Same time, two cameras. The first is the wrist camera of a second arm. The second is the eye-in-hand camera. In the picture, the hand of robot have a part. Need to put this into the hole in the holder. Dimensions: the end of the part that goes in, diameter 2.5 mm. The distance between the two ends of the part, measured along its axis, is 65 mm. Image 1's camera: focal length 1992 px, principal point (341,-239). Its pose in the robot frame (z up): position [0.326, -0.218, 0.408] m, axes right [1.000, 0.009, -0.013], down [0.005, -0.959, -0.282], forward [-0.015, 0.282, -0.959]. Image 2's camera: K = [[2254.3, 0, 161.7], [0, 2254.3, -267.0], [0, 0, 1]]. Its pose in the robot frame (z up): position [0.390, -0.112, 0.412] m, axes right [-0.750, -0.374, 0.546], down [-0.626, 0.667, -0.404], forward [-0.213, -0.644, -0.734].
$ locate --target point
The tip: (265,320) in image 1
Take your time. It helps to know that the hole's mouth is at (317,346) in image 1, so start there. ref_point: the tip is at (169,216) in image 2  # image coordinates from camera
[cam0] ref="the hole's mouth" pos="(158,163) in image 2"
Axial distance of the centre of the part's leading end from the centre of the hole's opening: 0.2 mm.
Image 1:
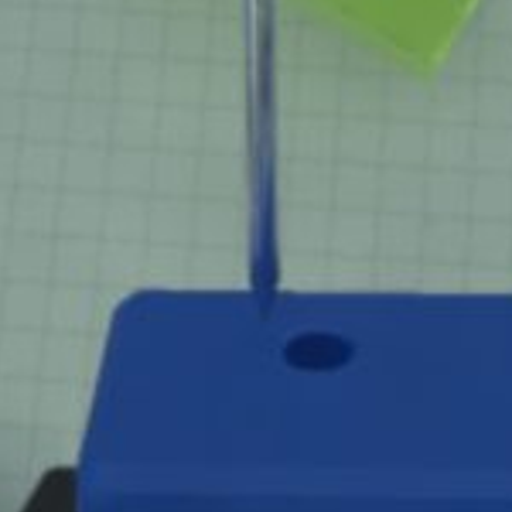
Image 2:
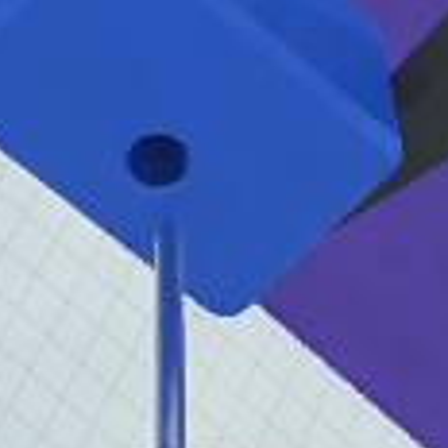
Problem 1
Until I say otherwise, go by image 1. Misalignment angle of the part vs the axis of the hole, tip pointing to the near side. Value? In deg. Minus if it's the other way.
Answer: 0
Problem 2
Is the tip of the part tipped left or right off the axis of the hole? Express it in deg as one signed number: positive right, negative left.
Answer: 0
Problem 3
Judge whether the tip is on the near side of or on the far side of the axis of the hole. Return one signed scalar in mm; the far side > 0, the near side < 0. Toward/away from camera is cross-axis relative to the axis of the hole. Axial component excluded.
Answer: 3.5
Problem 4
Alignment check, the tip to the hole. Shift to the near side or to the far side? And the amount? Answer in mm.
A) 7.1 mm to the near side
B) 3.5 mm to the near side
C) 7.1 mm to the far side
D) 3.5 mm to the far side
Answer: B
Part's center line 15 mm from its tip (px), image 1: (262,153)
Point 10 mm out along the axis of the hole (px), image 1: (317,234)
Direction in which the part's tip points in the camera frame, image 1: [0.00, 0.95, 0.30]
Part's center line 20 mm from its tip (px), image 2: (169,343)
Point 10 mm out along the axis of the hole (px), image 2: (157,222)
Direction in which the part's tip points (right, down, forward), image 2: [0.00, -0.33, 0.94]
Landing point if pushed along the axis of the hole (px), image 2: (169,215)
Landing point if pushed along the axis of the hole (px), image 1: (265,322)
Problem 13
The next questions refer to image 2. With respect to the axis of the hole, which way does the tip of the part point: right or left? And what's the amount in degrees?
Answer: 0 degrees
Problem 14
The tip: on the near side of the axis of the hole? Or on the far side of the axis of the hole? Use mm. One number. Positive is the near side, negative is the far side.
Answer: -5.4
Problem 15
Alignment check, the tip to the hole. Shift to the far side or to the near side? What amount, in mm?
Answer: 5.4 mm to the near side
